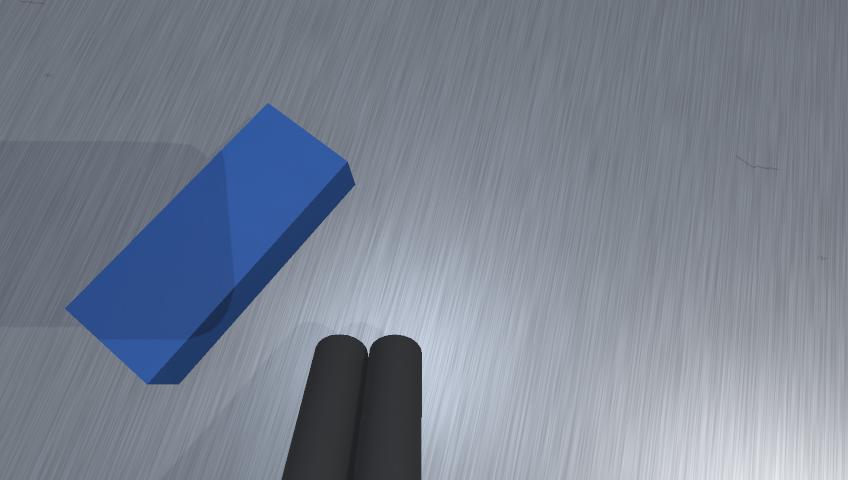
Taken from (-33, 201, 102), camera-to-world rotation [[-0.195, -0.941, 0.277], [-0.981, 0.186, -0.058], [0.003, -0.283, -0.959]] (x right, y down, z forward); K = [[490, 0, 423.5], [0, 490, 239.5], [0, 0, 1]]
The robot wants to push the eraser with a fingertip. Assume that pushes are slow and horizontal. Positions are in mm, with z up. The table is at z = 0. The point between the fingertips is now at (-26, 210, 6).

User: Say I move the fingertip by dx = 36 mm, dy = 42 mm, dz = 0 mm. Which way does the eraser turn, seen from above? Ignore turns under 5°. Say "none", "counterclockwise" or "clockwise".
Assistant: clockwise

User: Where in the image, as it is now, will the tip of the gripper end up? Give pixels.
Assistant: (142, 222)
